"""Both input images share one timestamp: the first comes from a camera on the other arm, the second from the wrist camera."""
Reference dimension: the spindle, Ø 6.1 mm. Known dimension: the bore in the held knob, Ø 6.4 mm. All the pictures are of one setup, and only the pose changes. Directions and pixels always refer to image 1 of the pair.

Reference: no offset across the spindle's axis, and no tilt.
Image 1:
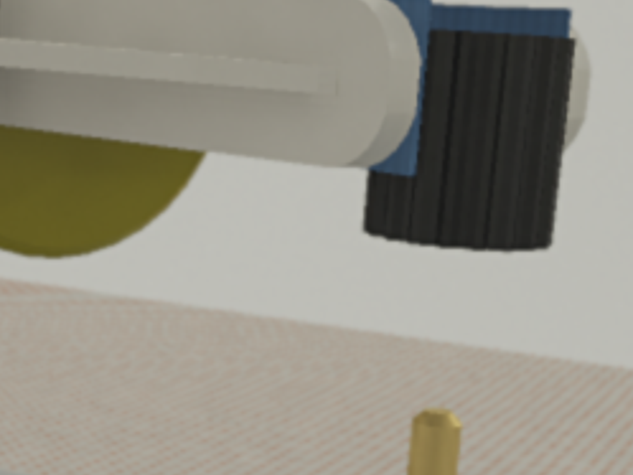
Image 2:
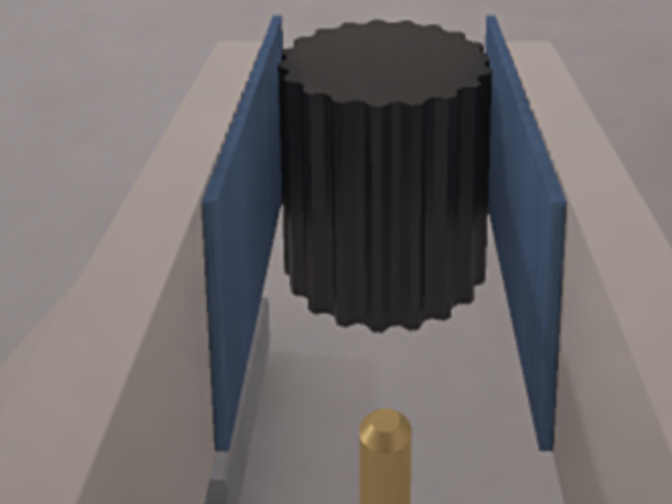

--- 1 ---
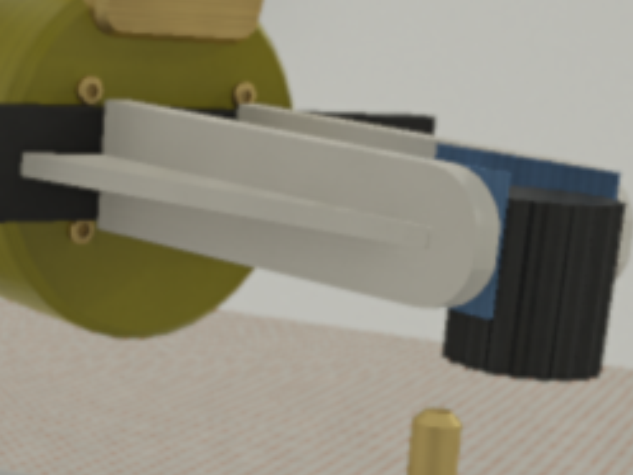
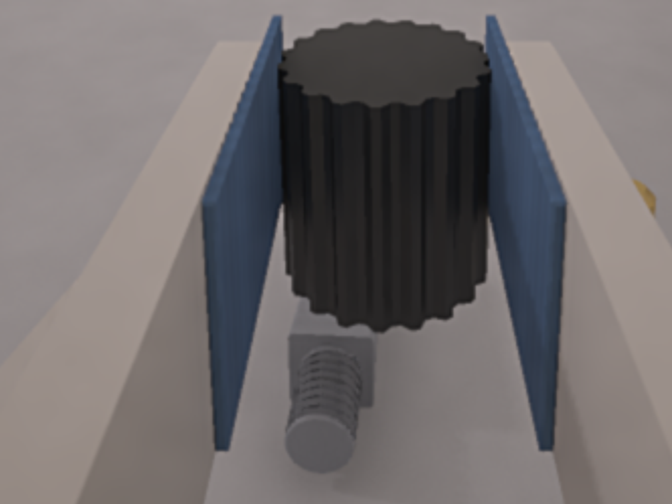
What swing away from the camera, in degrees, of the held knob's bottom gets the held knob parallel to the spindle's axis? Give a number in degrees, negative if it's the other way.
-0.3
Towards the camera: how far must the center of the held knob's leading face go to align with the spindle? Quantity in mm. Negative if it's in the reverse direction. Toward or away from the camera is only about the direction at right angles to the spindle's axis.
33

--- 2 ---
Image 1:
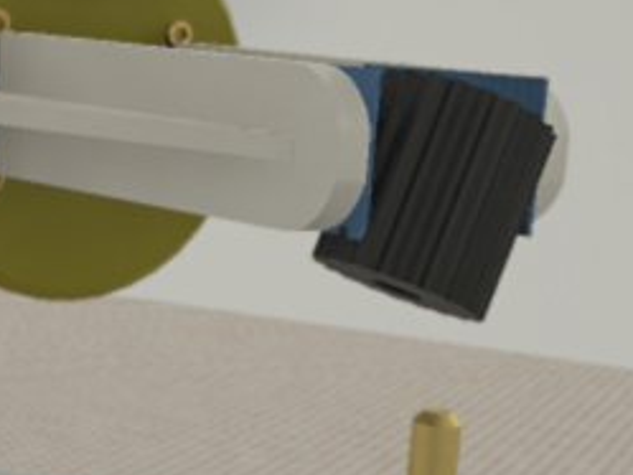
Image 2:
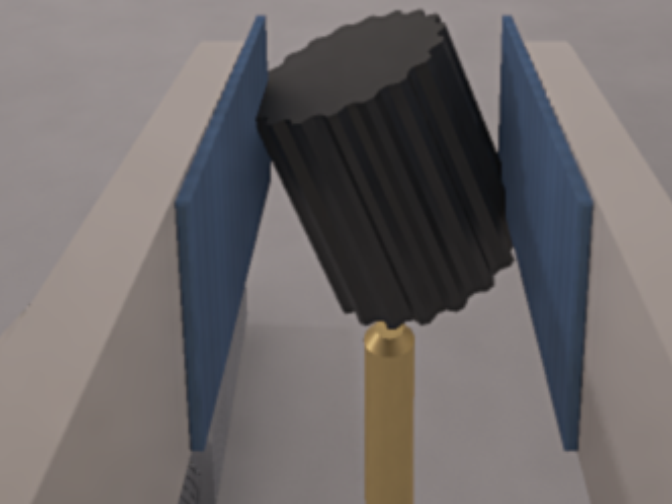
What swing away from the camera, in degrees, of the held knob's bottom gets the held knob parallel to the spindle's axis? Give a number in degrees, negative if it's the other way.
15.1
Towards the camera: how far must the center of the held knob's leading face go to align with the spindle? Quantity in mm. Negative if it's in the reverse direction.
1

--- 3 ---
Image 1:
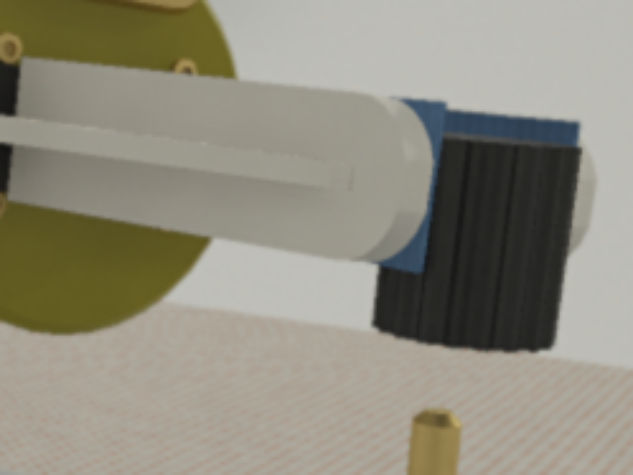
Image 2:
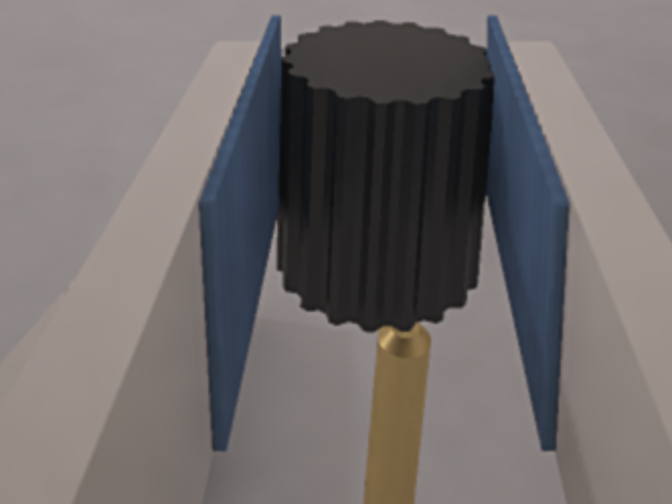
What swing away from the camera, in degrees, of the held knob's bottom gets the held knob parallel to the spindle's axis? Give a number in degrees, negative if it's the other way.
1.1
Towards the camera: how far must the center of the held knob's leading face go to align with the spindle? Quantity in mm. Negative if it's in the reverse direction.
3

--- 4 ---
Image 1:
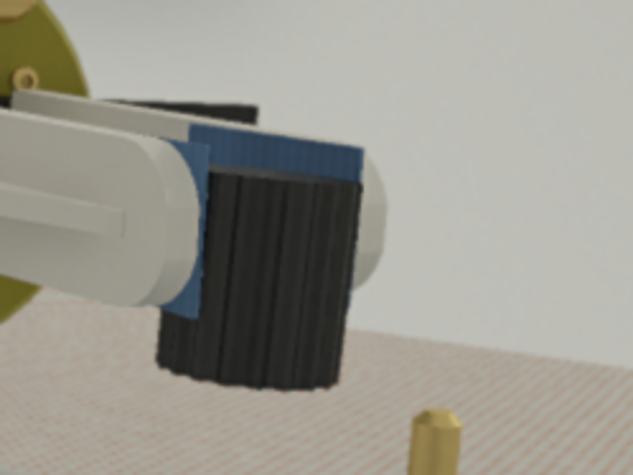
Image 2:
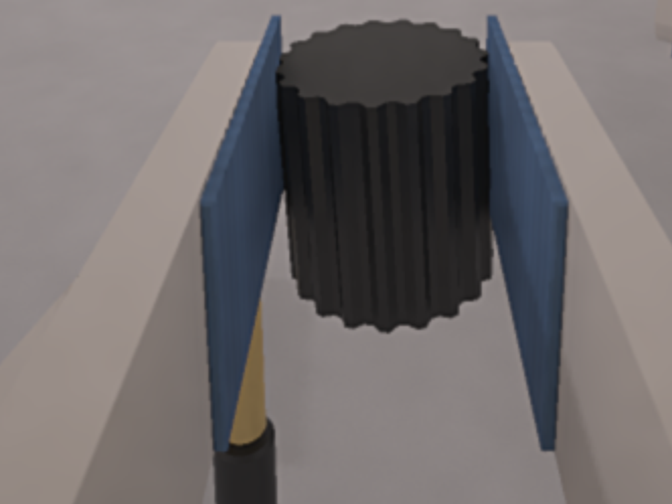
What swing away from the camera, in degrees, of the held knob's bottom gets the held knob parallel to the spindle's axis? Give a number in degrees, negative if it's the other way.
2.0
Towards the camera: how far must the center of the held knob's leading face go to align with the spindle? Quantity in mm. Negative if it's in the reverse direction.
-4
